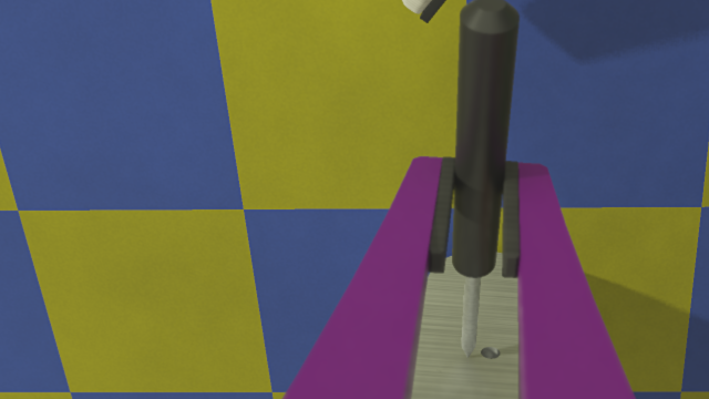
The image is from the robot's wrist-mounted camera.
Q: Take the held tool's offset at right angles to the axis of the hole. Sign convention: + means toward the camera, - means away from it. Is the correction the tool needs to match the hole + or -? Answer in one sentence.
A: The correction is -.
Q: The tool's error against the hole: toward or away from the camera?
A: Toward
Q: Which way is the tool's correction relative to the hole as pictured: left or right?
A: Right
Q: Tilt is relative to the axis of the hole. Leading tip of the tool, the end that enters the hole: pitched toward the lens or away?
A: Away
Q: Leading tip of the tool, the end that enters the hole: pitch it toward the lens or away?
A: Toward the lens
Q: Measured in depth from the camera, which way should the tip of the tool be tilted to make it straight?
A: Toward the camera
